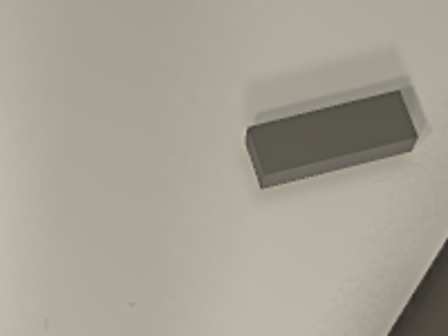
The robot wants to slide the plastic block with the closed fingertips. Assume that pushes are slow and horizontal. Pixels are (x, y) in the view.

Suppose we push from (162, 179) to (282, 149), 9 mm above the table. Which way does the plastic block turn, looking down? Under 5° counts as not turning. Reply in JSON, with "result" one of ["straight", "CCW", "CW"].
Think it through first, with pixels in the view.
In the view, it goes mostly right.
The center of mass is at (330, 139).
The push's line passes through the center of mass.
Pushing right, through the center of mass, slides it with almost no turn.
Answer: {"result": "straight"}
